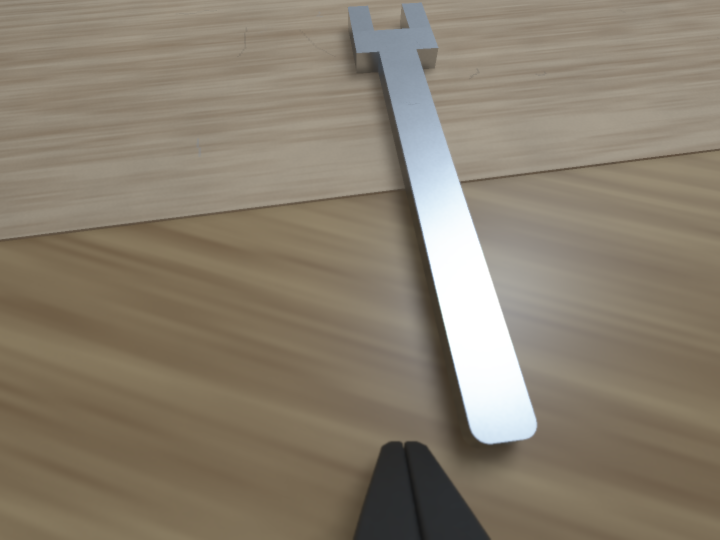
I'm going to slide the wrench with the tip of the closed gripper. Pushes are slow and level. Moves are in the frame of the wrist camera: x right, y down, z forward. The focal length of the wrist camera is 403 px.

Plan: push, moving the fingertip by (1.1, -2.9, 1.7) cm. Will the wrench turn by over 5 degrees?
No

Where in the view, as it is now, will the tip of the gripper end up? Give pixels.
(438, 309)
